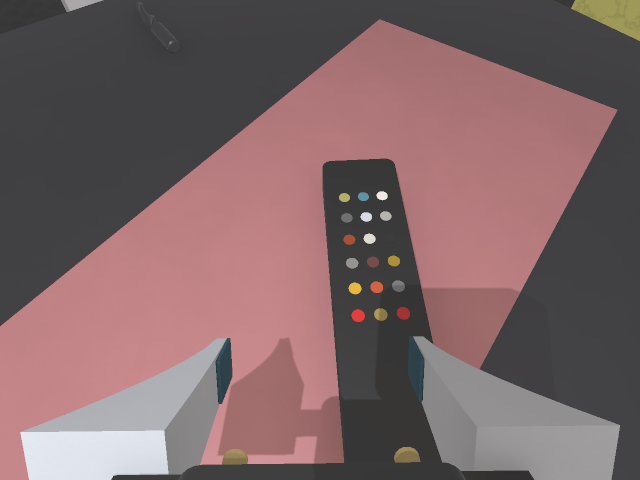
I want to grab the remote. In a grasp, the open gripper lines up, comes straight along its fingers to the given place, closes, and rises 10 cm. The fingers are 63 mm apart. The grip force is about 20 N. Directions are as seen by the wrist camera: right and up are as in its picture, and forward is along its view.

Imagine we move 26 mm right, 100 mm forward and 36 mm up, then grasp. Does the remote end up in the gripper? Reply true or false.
true

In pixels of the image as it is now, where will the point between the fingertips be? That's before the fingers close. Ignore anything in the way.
[362, 249]

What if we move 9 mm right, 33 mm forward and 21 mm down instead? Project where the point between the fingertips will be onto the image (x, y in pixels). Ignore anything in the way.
[341, 382]

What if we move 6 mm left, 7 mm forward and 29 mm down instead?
[303, 428]

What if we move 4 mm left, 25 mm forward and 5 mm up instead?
[310, 326]

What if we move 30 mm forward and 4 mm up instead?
[320, 325]
